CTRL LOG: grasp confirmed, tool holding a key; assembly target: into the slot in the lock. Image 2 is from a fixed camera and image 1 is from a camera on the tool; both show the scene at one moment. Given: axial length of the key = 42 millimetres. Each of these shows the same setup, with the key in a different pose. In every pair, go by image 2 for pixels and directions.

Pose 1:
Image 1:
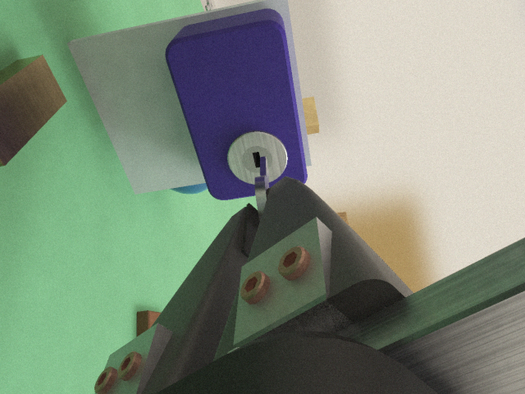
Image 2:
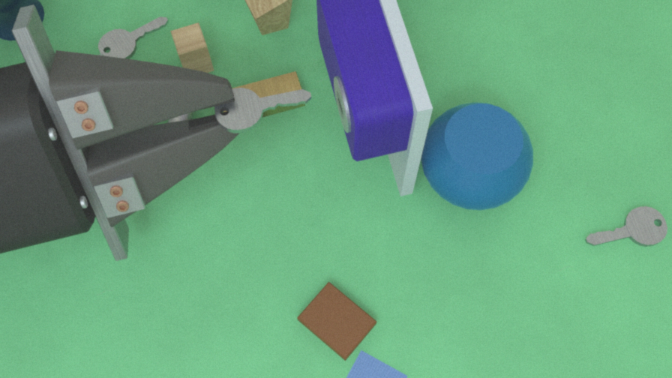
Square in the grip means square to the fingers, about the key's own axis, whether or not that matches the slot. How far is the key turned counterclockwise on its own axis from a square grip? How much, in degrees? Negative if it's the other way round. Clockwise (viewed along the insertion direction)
-32
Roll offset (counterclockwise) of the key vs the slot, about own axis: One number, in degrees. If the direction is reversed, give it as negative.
0
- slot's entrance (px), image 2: x=340, y=105
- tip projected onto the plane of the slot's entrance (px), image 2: x=337, y=89
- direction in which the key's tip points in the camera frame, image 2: [0.97, -0.21, 0.11]

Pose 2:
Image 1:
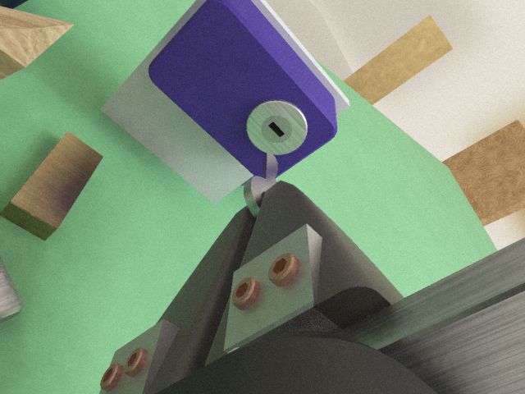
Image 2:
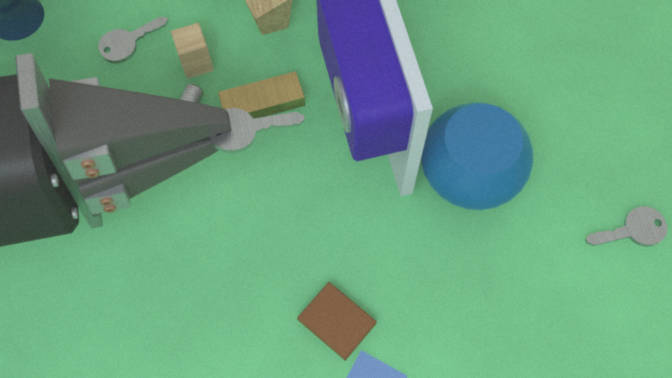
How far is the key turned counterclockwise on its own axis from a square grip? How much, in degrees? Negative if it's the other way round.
0
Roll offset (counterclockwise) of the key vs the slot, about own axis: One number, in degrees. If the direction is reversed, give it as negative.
0
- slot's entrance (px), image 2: x=340, y=105
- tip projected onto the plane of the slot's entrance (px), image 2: x=341, y=109
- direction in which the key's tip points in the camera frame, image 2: [0.97, -0.18, 0.17]

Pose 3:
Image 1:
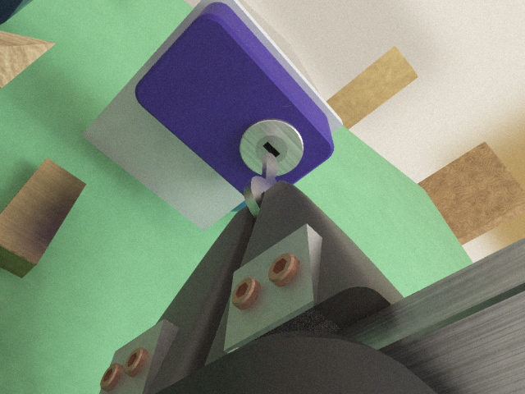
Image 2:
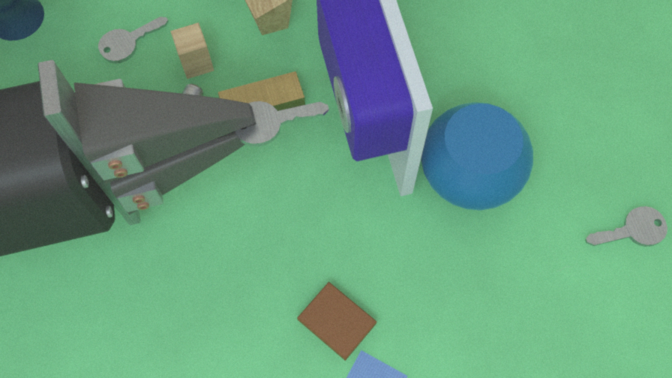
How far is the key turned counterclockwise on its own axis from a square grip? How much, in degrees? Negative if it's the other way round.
0
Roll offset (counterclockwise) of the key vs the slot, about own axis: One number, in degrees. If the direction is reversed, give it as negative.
0
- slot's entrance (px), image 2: x=340, y=105
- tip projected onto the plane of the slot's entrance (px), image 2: x=340, y=105
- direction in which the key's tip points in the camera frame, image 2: [0.97, -0.23, 0.09]
